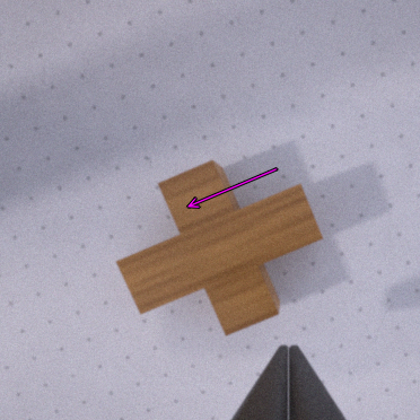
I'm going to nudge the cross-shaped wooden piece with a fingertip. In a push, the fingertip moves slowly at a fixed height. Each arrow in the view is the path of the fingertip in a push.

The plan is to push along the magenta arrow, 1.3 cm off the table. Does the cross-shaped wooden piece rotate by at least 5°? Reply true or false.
true
